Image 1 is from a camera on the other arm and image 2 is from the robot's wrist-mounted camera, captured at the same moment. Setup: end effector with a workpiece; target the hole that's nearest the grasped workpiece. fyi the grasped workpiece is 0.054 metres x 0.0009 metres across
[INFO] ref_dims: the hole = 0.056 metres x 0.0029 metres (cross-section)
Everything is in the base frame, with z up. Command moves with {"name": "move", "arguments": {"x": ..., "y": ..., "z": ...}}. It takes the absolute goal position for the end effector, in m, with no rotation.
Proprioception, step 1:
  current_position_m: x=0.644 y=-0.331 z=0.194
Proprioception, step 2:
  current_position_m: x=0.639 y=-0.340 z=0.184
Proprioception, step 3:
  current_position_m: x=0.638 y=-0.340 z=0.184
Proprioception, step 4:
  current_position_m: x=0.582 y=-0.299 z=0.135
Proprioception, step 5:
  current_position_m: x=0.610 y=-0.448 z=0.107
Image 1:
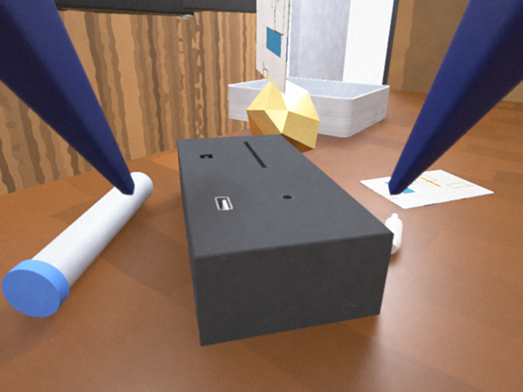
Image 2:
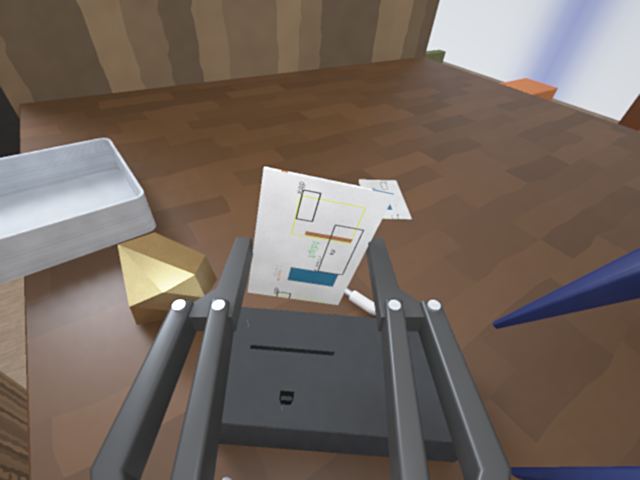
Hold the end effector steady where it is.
{"name": "move", "arguments": {"x": 0.610, "y": -0.448, "z": 0.107}}
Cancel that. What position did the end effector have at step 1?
x=0.644 y=-0.331 z=0.194
